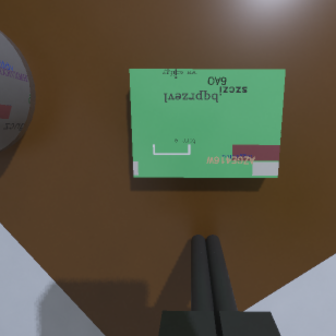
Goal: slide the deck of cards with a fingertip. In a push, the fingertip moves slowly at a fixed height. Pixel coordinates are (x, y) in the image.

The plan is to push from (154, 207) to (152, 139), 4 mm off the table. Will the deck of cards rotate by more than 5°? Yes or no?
Yes
